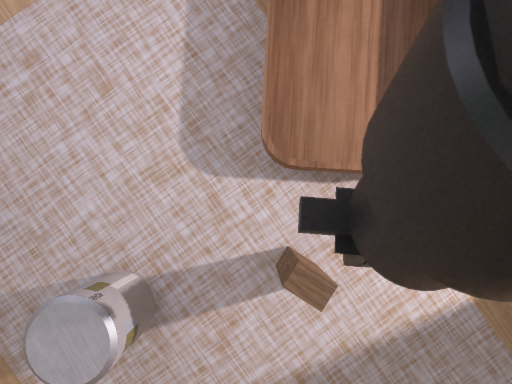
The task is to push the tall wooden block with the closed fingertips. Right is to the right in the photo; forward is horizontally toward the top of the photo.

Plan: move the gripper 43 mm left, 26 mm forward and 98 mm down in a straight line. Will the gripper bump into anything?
No.
